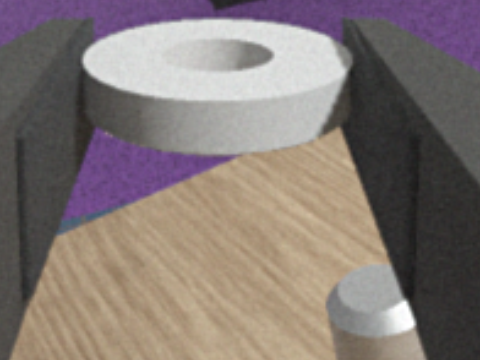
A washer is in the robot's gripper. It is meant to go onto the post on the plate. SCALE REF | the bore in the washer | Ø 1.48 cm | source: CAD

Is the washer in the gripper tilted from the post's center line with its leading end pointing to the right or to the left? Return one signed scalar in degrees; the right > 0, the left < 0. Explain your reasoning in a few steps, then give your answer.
Leading end at (217, 101)
10 mm back along its center line: (217, 28)
If it were straight, that would be at (202, 31)
The difference has a component of 15.3 px to the right
At about 7.67 px/mm, that's 15.3 / 7.67 = 2.0 mm
Its tail end leans asin(2.0 / 10) = 12° that way, so its leading end points to the left
So: -12
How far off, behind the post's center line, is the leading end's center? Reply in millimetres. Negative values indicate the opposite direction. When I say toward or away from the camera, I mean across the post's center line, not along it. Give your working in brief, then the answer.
Leading end at (217, 101), post at (374, 287)
Gap along the axis ≈ 29.3 mm
Pushed straight on, it lands at (259, 294)
Its miss has a component of 14.4 px away from the viewer
Scale that way ≈ 4.65 px/mm
Offset = 14.4 / 4.65 = 3.1 mm
So: 3.1
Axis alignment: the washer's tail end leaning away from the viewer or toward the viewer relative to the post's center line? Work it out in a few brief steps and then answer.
If it were straight, the washer would be seen about 67° from end-on
It's seen about 70° from end-on
Its tail end leans 70 - 67 = 3° away from the viewer, so its leading end points toward the viewer
So: away
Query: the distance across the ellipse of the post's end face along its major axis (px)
75
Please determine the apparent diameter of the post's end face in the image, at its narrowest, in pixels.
47
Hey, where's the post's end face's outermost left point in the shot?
(338, 294)
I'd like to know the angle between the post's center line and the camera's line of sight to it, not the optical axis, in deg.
54
